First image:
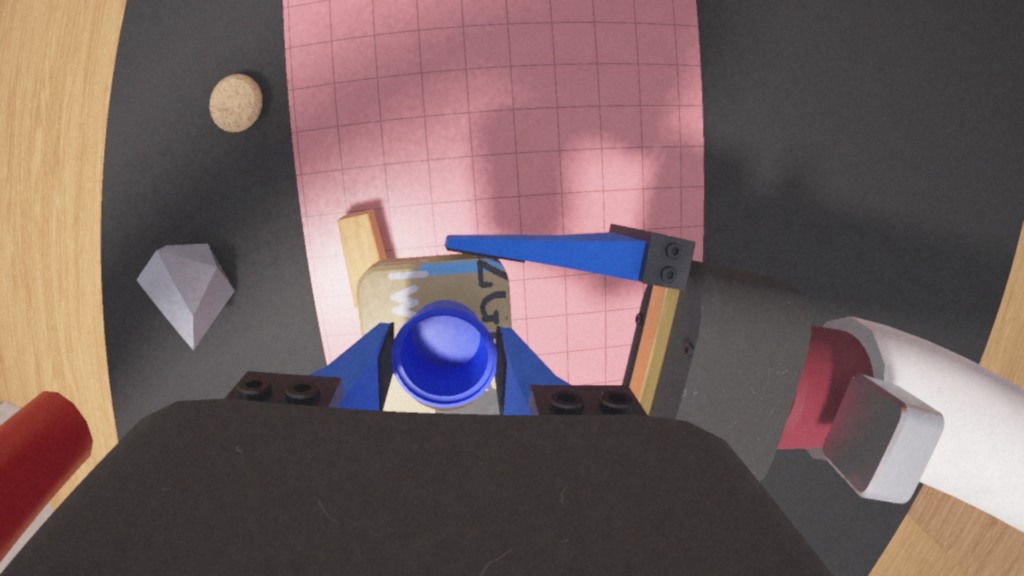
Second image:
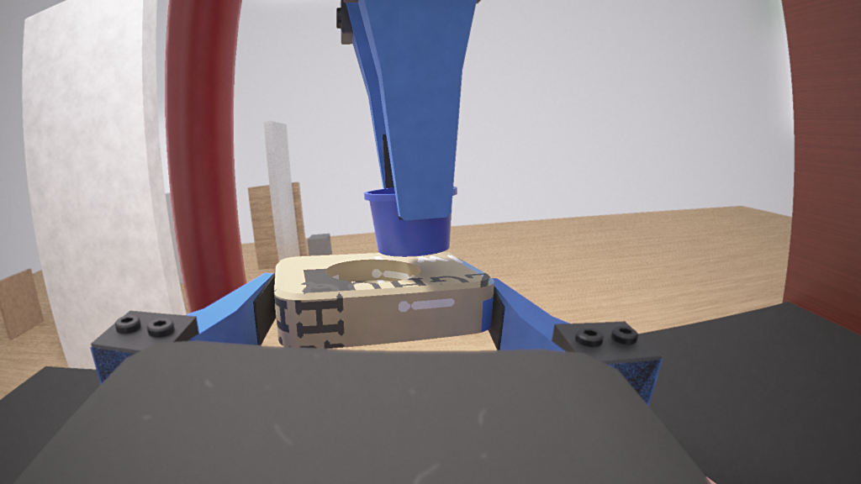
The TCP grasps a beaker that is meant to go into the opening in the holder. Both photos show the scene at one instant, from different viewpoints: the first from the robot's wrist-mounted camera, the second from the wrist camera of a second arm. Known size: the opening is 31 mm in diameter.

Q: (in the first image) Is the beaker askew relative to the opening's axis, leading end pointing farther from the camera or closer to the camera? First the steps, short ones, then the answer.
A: If it were straight, the beaker would be seen about 17° from end-on
It's seen about 21° from end-on
Its back end leans 21 - 17 = 4° farther from the camera, so its leading end points closer to the camera
Final answer: Closer

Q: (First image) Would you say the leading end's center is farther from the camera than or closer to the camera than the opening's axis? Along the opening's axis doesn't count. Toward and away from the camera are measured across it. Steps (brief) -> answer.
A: The first image: leading end at (445, 335), opening at (445, 368)
The second image: leading end at (413, 248), opening at (373, 269)
Let g be the gap along the axis, d the offset away from the first image's camera, and s the offset to the right in the first image
s ≈ -0.7 mm
In the first image it looks -10.2 mm out along the axis: 0.35 g + 0.94 d + 0.01 s = -10.2
In the second image it looks 6.8 mm out along the axis: 0.97 g - 0.01 d - 0.24 s = 6.8
Solving: g = 6.7 mm, d = -13.3 mm
Final answer: Closer
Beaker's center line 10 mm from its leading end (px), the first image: (444, 347)
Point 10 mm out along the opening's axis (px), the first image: (444, 379)
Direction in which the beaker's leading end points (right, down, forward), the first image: [-0.09, -0.27, 0.96]
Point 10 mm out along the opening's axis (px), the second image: (372, 239)
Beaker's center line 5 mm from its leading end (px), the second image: (413, 233)
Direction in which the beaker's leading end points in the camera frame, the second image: [0.05, 0.98, 0.20]
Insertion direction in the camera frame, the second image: [-0.02, 0.98, 0.18]
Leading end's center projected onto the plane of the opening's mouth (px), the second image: (413, 268)
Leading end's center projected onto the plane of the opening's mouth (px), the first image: (446, 329)
